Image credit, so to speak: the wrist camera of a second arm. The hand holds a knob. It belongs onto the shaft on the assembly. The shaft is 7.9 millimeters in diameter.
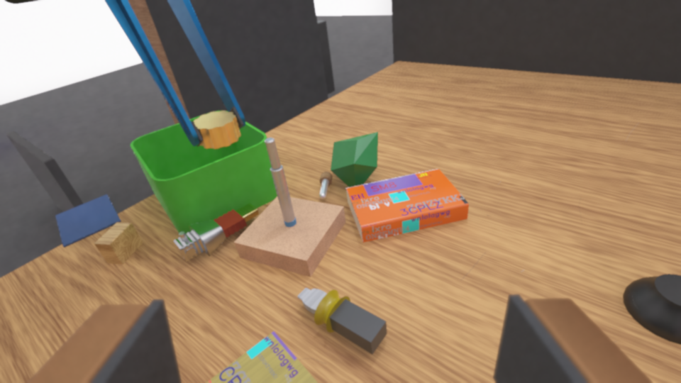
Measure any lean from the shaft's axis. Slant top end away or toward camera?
away
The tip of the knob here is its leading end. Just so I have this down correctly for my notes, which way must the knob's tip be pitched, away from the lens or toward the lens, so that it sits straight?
Toward
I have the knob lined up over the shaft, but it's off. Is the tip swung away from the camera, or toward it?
Away from the camera.
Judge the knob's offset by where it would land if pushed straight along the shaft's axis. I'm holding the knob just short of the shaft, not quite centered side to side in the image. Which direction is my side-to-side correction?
Rightward.
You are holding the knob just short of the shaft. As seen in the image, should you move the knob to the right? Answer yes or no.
Yes
